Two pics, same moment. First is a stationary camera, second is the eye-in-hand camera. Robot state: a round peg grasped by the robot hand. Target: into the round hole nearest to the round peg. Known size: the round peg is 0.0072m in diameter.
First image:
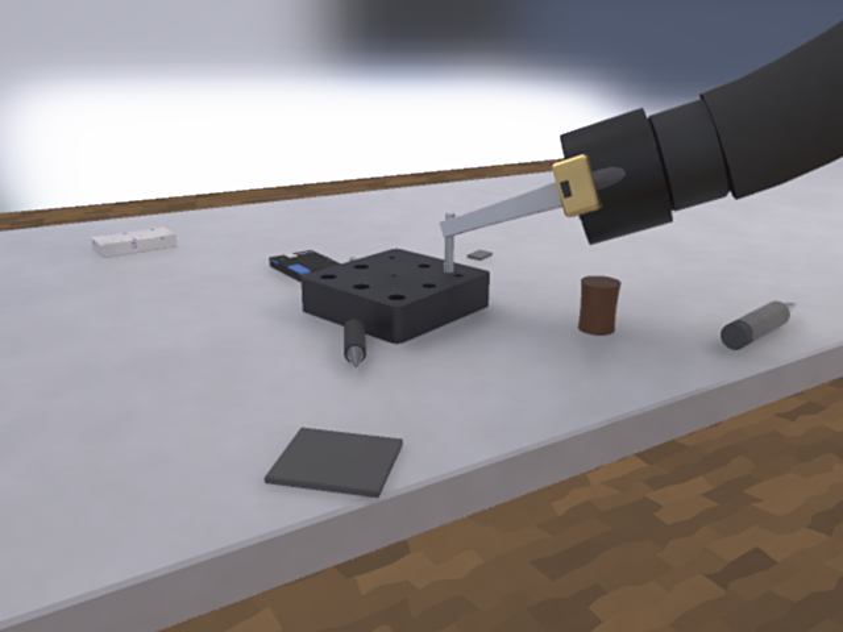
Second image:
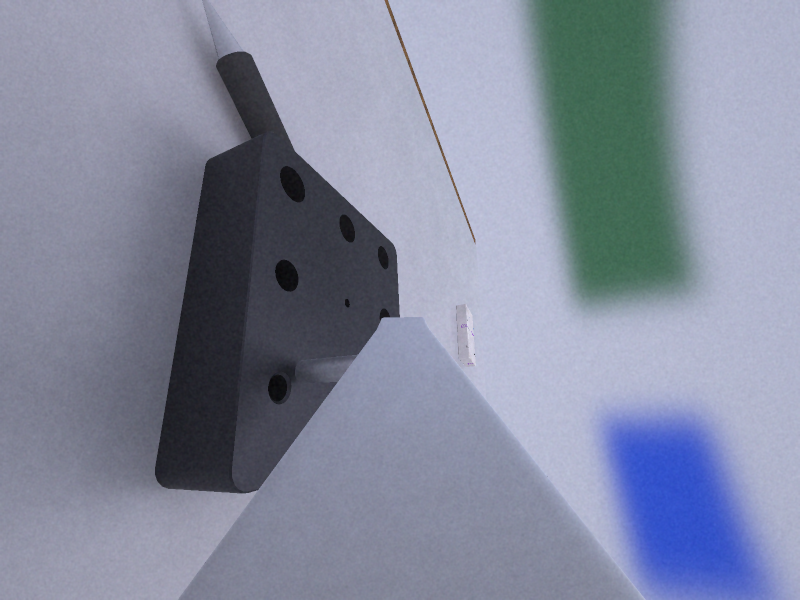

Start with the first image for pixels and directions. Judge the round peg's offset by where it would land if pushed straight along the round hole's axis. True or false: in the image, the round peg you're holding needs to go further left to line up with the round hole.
False
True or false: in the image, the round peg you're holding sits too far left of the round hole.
True
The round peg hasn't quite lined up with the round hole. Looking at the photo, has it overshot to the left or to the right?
It has overshot to the left.
